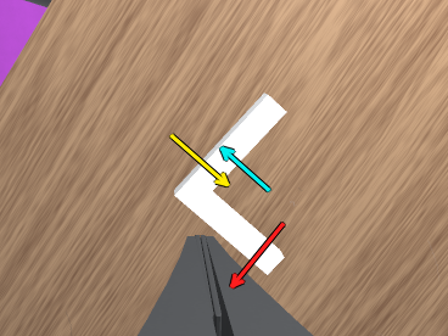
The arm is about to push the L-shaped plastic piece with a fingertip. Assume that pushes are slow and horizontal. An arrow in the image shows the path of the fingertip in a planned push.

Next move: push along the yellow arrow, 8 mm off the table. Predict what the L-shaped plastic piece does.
It slides along with almost no turn.
